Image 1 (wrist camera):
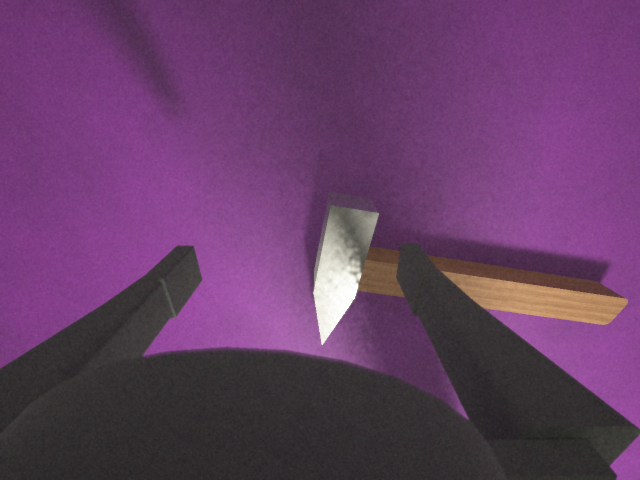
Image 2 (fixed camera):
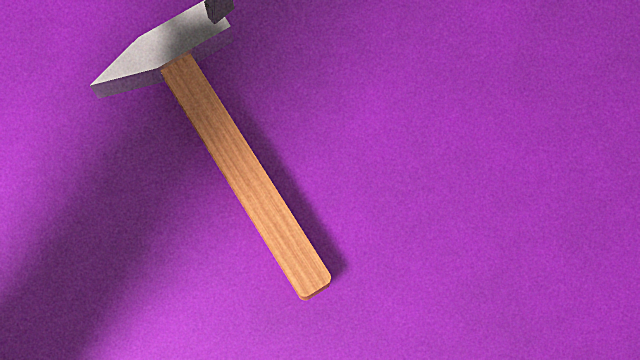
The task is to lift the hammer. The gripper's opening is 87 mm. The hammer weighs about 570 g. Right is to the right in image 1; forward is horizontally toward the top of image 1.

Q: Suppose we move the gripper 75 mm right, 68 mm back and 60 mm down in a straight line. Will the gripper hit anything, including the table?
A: Yes.
